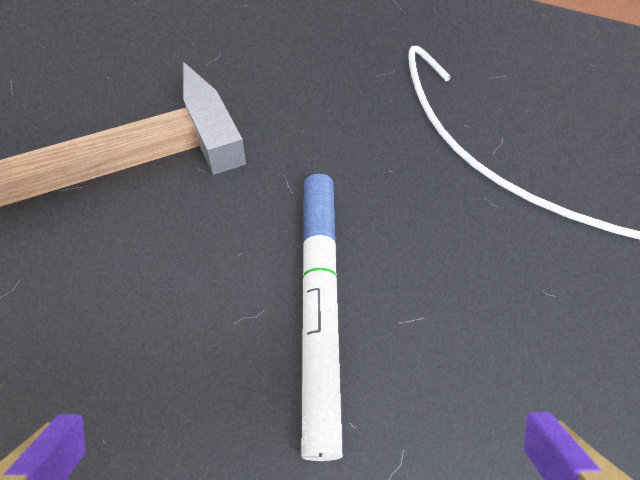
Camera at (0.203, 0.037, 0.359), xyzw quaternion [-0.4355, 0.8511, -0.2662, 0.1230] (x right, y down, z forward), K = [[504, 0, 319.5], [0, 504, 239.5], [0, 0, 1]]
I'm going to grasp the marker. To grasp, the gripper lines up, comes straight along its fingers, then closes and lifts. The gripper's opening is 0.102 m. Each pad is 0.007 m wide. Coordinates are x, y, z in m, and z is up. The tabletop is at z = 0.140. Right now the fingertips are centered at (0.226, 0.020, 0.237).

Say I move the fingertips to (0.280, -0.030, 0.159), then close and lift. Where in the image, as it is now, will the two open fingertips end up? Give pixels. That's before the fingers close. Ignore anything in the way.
(212, 302) and (442, 302)

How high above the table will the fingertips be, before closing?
0.019 m

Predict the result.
A finger catches its edge, and pushes it aside.

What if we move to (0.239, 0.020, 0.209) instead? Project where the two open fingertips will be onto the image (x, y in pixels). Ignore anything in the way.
(103, 419) and (455, 417)

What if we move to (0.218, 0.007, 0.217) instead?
(172, 447) and (552, 445)

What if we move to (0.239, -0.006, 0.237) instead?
(162, 328) and (551, 329)
